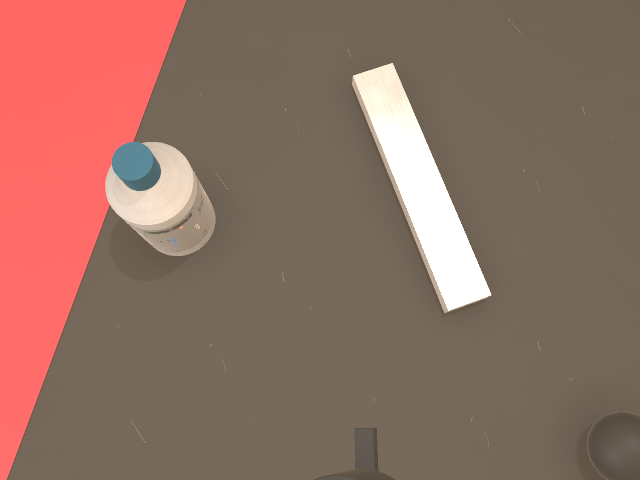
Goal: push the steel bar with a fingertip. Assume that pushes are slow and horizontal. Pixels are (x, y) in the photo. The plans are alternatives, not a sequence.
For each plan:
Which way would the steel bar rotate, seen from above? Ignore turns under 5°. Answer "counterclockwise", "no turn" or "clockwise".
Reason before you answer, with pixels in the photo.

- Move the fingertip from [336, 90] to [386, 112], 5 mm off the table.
Center of mass: [417, 183]
Looking along the push, its line passes 53 mm left of the center of mass.
Pushing on the left turns it clockwise.
Answer: clockwise

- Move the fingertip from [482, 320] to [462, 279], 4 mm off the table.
Center of mass: [417, 183]
The line of the push goes through the center of mass.
That leaves almost no lever to turn it.
Answer: no turn

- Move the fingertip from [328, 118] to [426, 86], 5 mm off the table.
Center of mass: [417, 183]
Looking along the push, its line passes 88 mm left of the center of mass.
Pushing on the left turns it clockwise.
Answer: clockwise

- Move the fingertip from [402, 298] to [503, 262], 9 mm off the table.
Center of mass: [417, 183]
Looking along the push, its line passes 92 mm right of the center of mass.
Pushing on the right turns it counterclockwise.
Answer: counterclockwise

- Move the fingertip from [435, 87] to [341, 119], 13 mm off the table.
Center of mass: [417, 183]
Looking along the push, its line passes 80 mm right of the center of mass.
Pushing on the right turns it counterclockwise.
Answer: counterclockwise

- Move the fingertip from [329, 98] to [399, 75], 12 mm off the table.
Center of mass: [417, 183]
Looking along the push, its line passes 104 mm left of the center of mass.
Pushing on the left turns it clockwise.
Answer: clockwise

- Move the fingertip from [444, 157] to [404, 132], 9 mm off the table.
Center of mass: [417, 183]
Looking along the push, its line passes 34 mm right of the center of mass.
Pushing on the right turns it counterclockwise.
Answer: counterclockwise

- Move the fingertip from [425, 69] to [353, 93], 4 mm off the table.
Center of mass: [417, 183]
Looking along the push, its line passes 105 mm right of the center of mass.
Pushing on the right turns it counterclockwise.
Answer: counterclockwise
